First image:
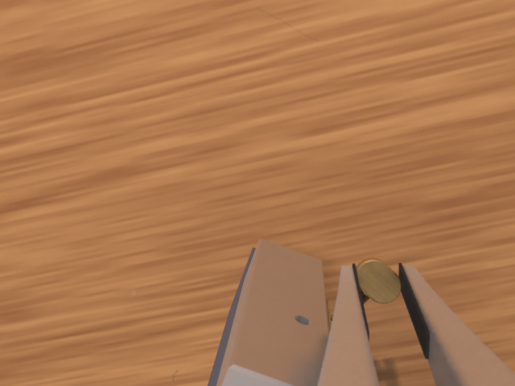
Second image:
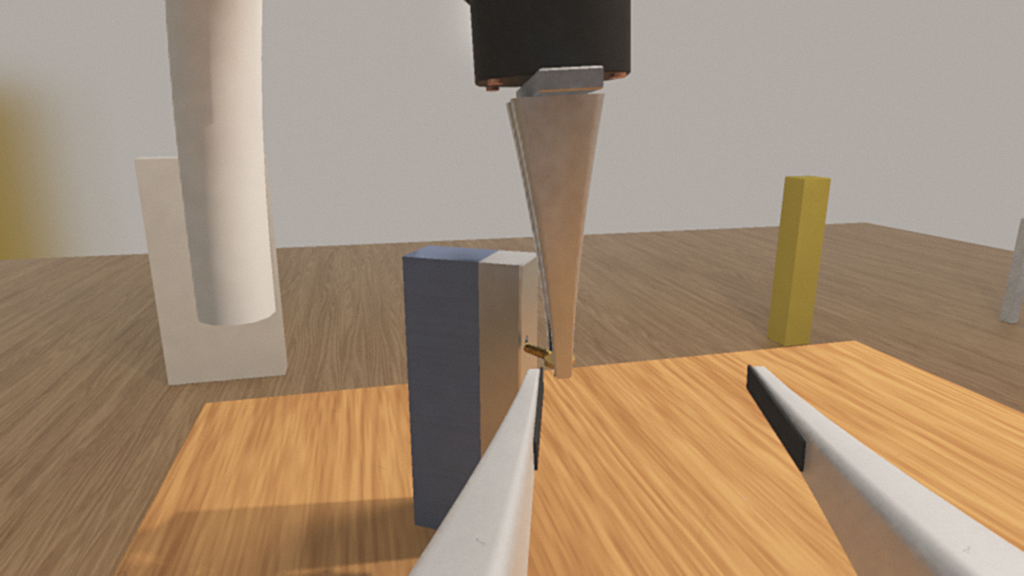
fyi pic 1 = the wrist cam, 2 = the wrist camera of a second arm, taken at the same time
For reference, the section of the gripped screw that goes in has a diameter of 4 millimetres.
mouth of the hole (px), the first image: (302, 320)
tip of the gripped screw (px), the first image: (333, 323)
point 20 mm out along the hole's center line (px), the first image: (328, 255)
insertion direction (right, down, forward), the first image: [-0.33, 0.91, 0.24]
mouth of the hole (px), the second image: (526, 341)
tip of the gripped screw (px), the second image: (526, 347)
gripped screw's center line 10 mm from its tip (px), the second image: (546, 354)
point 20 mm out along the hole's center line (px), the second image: (574, 346)
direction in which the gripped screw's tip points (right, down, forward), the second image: [-0.74, -0.23, 0.63]
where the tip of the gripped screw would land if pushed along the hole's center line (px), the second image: (520, 346)
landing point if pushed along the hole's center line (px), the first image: (330, 330)
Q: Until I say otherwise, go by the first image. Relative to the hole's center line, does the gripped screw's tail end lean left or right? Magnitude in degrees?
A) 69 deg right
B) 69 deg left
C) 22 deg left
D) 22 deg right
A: D
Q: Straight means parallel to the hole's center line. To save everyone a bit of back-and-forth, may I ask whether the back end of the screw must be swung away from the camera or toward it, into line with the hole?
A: Toward
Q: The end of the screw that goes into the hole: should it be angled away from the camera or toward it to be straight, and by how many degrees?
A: Away from the camera, 8°
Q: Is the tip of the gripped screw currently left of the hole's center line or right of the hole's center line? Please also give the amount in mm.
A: right, 8 mm
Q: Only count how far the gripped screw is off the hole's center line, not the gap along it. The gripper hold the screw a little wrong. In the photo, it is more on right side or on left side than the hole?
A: Right side
